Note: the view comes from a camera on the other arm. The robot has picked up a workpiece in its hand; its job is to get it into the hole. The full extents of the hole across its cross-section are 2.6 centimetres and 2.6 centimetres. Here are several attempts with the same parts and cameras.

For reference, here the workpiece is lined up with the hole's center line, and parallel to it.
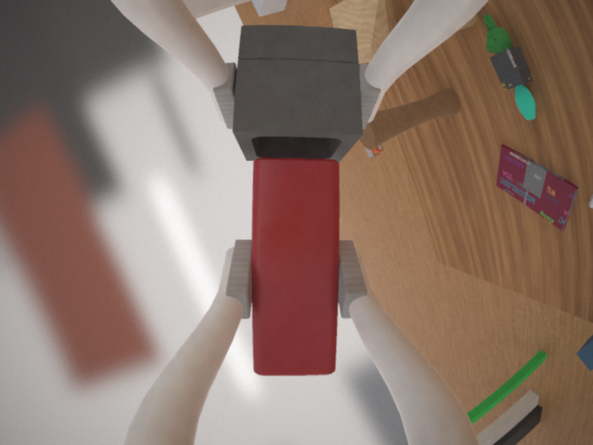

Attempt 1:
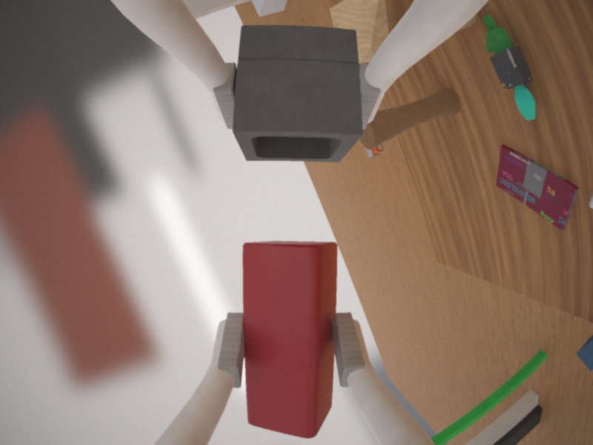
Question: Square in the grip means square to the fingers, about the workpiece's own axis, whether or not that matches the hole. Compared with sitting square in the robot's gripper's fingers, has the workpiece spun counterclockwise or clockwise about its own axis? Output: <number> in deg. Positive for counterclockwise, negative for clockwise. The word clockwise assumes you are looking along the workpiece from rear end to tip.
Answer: 23
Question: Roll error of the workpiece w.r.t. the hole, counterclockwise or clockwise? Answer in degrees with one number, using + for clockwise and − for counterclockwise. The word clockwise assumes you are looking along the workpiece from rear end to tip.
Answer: -23
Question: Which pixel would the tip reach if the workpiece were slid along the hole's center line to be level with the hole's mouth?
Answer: [293, 150]

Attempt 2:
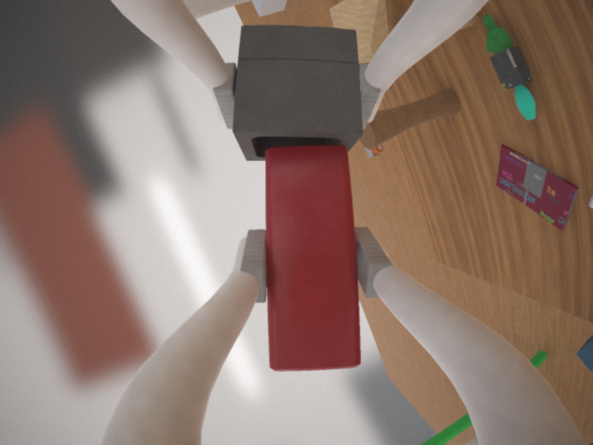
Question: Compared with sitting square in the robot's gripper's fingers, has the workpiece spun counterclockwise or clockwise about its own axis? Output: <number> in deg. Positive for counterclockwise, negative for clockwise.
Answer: 4
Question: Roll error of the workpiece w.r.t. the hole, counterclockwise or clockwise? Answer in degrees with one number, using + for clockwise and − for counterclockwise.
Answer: -4
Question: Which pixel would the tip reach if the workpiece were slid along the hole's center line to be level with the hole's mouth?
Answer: [306, 151]

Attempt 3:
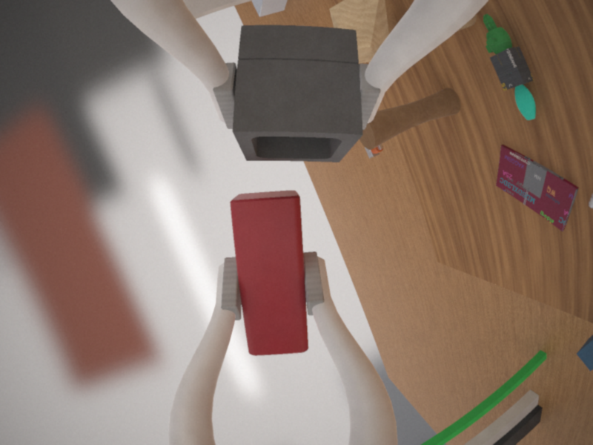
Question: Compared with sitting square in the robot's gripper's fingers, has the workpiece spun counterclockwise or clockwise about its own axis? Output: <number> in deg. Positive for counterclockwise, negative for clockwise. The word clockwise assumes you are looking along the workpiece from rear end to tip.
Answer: 0
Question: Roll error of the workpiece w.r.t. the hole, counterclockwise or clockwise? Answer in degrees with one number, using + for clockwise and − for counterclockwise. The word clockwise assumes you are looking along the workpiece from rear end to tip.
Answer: 0
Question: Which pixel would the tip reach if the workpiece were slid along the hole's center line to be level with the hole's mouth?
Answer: [266, 162]

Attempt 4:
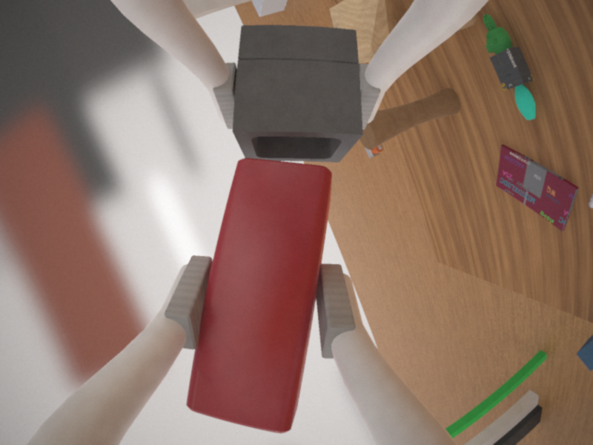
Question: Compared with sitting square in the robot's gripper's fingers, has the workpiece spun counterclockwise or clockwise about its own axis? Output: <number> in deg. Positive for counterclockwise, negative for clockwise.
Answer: 8
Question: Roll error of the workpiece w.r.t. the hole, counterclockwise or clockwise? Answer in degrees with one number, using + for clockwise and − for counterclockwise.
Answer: -9
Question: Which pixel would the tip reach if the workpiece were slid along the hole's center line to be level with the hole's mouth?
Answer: [288, 140]

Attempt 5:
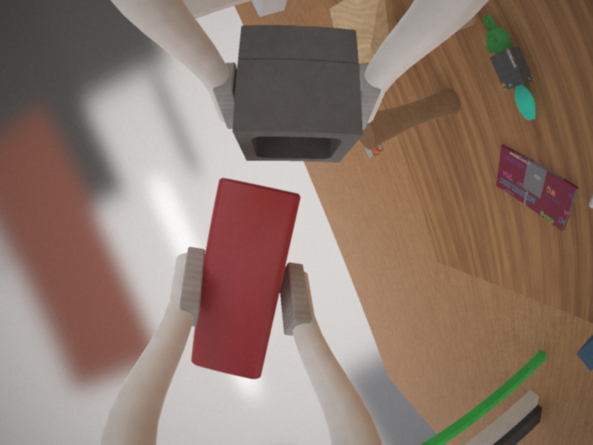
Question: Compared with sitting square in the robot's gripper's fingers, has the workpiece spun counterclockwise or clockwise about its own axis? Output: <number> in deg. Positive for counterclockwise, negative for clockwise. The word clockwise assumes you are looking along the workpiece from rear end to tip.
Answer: 17
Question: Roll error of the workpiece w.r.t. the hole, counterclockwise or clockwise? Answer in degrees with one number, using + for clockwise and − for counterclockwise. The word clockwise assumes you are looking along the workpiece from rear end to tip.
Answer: -1
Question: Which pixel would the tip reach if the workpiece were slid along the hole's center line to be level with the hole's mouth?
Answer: [264, 151]

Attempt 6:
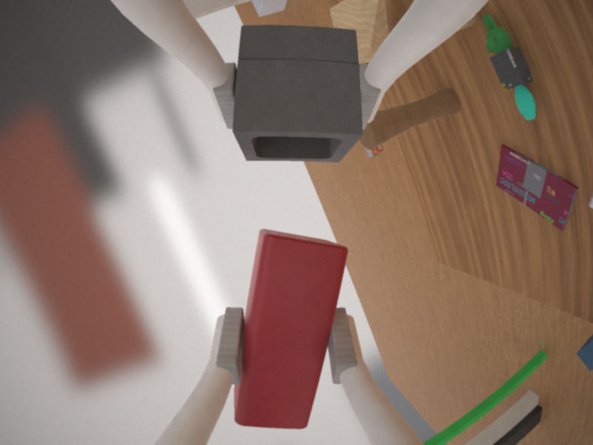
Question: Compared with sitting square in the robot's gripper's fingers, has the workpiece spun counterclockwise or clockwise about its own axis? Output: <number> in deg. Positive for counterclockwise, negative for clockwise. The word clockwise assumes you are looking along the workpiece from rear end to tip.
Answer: -8
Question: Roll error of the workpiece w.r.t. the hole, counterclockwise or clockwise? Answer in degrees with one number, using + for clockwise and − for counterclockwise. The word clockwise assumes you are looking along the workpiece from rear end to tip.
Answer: 8
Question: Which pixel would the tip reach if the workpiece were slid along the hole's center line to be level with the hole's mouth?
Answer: [301, 149]
